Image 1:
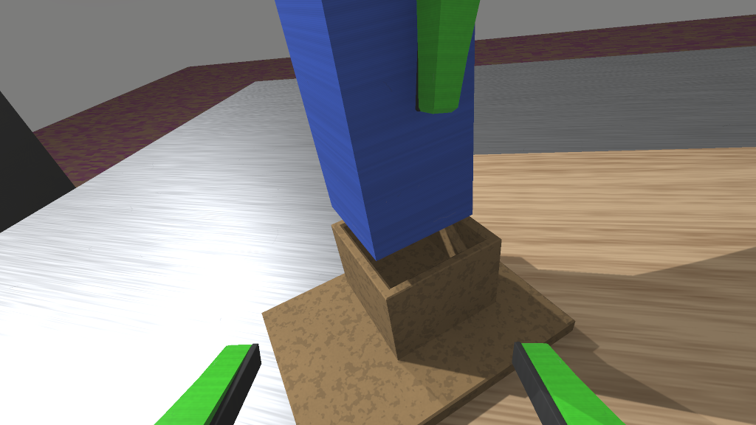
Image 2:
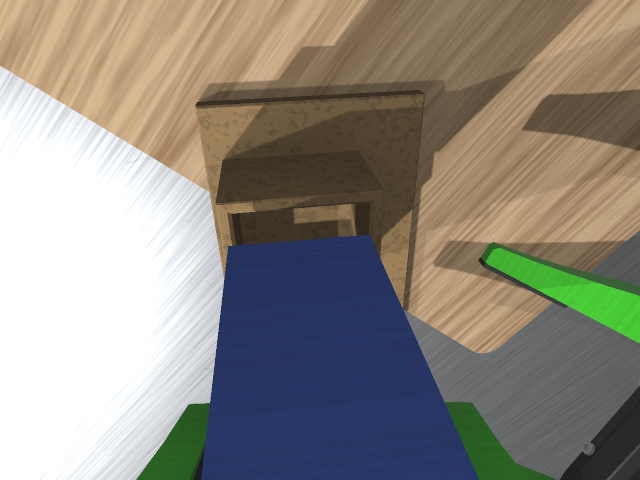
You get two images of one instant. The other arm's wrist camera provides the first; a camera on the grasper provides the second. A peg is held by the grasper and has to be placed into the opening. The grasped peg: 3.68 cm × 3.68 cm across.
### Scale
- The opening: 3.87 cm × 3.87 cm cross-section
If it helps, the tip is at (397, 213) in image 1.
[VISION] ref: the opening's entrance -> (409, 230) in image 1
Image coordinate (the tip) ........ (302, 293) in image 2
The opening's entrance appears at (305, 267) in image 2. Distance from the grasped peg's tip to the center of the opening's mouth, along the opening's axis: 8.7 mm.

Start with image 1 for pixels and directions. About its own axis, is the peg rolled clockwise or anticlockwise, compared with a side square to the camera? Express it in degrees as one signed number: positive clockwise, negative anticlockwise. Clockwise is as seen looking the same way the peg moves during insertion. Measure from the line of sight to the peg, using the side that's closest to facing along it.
-26
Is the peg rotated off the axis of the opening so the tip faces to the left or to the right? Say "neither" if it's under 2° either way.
neither
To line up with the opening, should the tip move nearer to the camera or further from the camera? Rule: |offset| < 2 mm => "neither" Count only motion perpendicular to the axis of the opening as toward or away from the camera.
neither
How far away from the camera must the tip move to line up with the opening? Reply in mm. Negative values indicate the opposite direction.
-0.3
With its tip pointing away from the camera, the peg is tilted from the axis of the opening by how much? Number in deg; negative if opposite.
-1
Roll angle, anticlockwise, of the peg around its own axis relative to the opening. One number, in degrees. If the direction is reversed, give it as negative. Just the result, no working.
0
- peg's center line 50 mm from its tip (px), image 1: (377, 68)
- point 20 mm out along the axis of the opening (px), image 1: (404, 185)
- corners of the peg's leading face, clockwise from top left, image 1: (336, 209), (412, 177), (467, 217), (378, 260)
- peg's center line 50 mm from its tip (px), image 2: (326, 460)
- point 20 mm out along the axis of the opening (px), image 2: (313, 310)
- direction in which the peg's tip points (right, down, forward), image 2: [-0.12, -0.51, 0.85]
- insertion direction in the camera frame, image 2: [-0.14, -0.51, 0.85]
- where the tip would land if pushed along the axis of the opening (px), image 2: (299, 276)
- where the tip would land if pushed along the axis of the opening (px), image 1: (400, 231)
